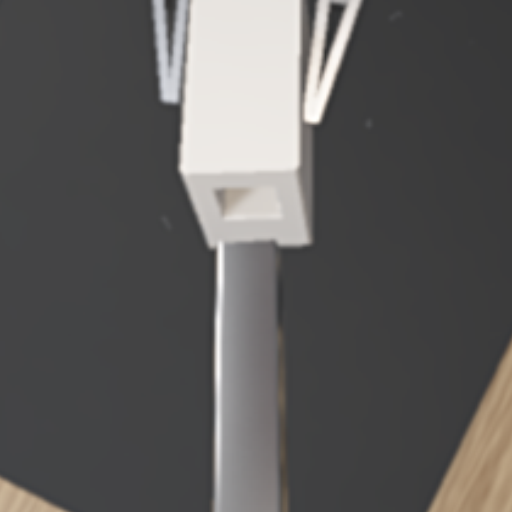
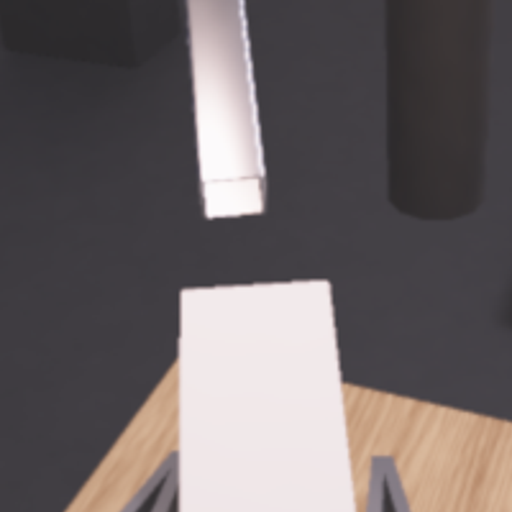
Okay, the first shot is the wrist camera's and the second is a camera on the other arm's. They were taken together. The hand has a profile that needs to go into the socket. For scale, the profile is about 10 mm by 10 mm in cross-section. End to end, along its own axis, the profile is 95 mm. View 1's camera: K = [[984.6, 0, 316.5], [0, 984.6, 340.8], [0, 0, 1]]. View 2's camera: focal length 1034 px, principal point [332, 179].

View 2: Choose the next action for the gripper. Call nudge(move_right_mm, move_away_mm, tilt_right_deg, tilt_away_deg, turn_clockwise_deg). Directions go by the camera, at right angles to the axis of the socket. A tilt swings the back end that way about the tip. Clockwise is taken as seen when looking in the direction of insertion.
nudge(2.5, 11.5, 2, 5, 0)
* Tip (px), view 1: [250, 256]
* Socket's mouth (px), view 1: [248, 203]
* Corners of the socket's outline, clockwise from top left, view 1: [214, 189], [274, 187], [280, 216], [224, 218]
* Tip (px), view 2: [233, 197]
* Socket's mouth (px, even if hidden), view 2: [257, 330]
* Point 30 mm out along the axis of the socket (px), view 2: [248, 184]
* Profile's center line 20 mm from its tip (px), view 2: [224, 101]
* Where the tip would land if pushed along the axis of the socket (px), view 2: [237, 286]
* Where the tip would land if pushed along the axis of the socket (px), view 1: [253, 170]

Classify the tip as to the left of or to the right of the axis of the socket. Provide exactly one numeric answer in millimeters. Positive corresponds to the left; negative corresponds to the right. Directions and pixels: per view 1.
-1

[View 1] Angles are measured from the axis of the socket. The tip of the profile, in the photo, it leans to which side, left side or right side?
left
